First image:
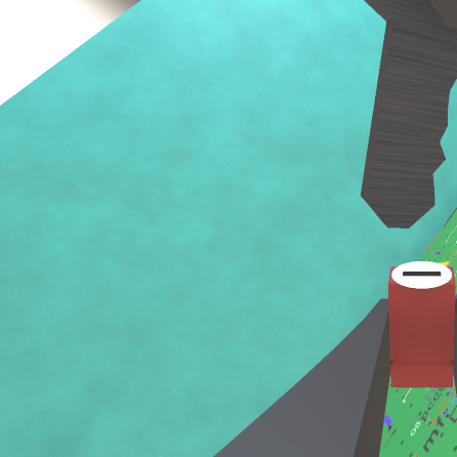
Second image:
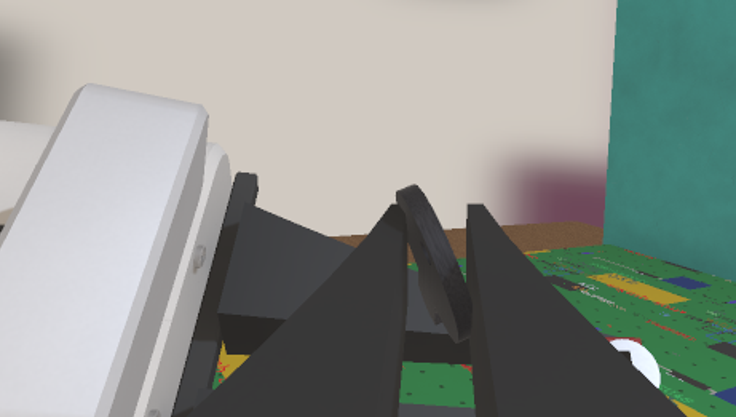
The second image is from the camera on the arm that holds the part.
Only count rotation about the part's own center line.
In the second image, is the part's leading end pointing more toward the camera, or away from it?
away
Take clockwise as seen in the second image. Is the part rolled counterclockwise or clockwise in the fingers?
counterclockwise
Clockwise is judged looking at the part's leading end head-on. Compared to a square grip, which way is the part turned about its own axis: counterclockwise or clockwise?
clockwise
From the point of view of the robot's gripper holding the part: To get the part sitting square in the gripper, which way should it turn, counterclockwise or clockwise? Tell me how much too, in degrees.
clockwise, 24°
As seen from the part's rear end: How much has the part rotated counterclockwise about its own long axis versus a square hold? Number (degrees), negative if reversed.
+24
